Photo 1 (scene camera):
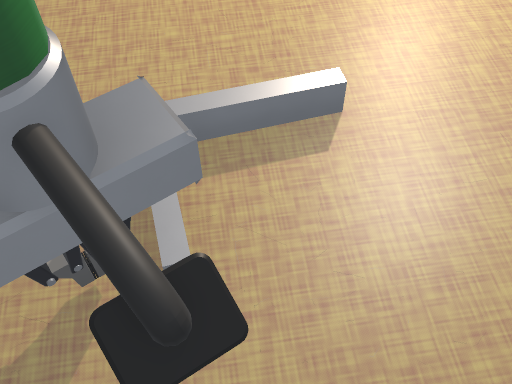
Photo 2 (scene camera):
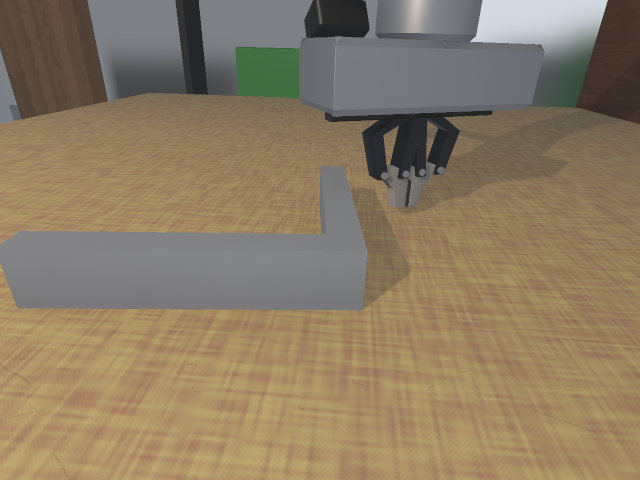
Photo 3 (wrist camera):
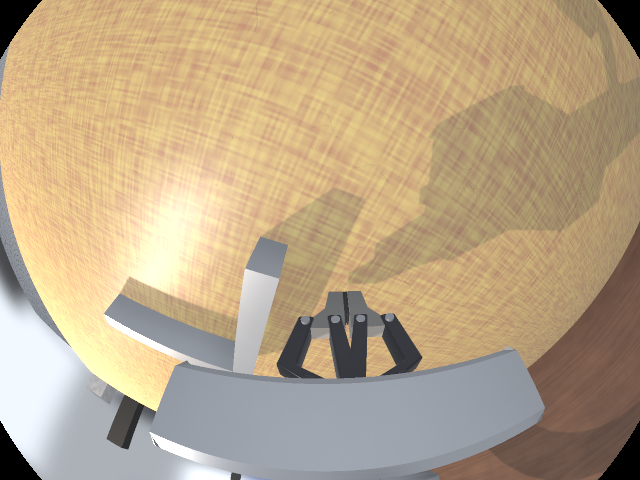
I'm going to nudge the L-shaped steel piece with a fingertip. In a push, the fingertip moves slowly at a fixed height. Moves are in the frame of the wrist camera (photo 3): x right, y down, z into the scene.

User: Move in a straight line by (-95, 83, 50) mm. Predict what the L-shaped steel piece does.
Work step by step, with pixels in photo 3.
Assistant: The push goes from (344, 296) to (234, 364).
In photo 3, it goes mostly left.
The center of mass is at (202, 333). Projected to the push's height, it's at (204, 328).
The push's line passes below the center of mass.
Pushing left, below the center of mass, turns it clockwise.
Answer: It slides, and turns clockwise by about 10° (seen from above).

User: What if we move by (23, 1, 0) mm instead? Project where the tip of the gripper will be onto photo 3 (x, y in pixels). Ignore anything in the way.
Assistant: (381, 297)

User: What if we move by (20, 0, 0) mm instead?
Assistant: (376, 295)
